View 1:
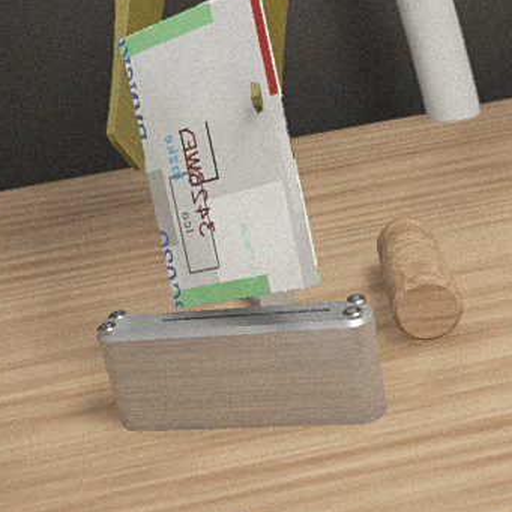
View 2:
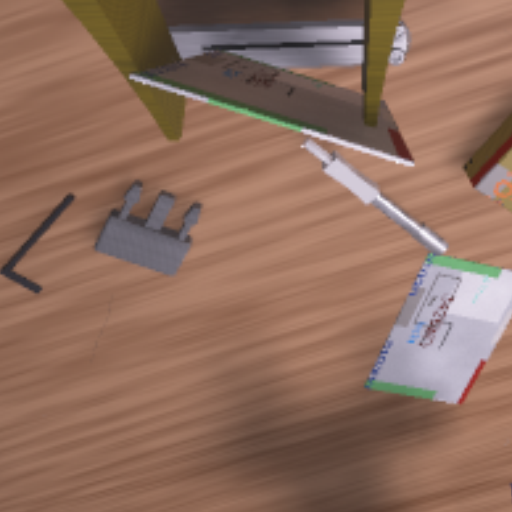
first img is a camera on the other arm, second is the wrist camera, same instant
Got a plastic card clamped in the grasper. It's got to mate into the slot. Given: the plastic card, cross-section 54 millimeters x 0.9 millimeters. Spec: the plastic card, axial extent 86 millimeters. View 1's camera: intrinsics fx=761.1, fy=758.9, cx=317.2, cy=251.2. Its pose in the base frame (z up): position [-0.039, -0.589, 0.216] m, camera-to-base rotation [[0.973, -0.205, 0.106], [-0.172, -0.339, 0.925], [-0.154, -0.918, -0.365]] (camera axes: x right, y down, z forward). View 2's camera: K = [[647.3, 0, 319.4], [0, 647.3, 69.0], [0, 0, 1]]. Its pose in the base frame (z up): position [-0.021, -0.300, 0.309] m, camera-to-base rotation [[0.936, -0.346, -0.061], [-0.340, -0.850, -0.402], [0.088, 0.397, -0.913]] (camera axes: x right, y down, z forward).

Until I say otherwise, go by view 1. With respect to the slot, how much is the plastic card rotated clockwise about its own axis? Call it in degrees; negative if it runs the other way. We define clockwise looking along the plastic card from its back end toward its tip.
18

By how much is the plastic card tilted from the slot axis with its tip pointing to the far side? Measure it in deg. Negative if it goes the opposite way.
-20

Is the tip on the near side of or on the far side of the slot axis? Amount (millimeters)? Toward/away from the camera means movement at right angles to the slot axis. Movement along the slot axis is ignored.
Near side, 7.8 mm

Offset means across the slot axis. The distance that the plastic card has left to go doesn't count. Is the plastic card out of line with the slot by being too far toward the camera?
Yes

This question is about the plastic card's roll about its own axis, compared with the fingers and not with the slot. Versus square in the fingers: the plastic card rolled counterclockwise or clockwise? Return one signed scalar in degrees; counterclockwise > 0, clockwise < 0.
-18
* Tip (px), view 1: [244, 297]
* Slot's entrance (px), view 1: [243, 315]
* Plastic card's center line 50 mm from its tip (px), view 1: [208, 132]
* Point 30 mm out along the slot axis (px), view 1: [224, 225]
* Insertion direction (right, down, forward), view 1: [0.15, 0.92, 0.37]
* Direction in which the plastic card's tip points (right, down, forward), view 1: [0.21, 0.98, 0.03]
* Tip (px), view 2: [301, 76]
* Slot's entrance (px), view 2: [287, 45]
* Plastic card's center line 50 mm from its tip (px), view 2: [288, 95]
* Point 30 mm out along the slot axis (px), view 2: [292, 84]
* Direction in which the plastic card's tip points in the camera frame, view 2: [0.04, -0.08, 1.00]
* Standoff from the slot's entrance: 9.2 mm
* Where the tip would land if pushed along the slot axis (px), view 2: [300, 64]
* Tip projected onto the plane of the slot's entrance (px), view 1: [250, 325]

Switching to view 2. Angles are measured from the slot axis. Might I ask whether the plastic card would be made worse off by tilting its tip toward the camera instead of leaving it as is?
No

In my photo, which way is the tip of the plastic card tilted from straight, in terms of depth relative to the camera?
Away from the camera
